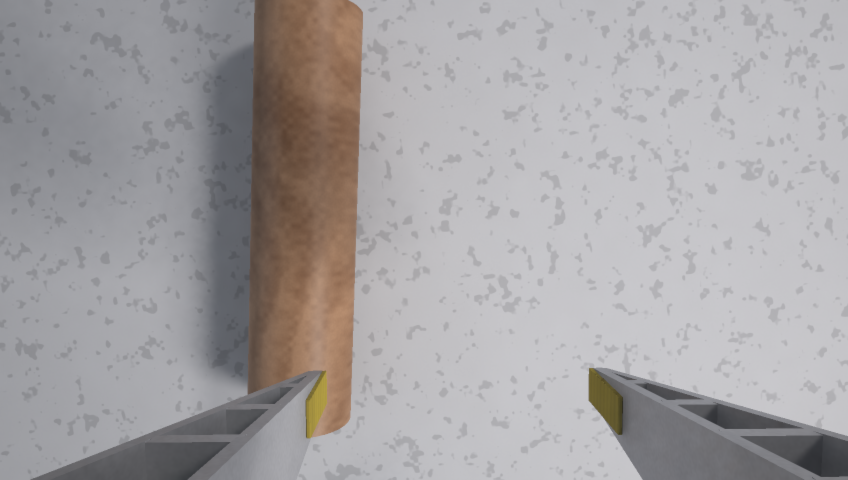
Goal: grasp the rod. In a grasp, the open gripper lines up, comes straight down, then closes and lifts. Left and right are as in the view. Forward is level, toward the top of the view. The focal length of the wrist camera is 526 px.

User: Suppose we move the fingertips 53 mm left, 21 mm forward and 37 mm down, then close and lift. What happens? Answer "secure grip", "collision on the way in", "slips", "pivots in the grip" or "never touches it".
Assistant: slips

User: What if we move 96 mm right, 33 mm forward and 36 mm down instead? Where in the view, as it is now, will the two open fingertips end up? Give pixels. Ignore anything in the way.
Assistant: [627, 254] and [837, 253]

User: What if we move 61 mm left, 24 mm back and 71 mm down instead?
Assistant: [211, 383] and [385, 381]
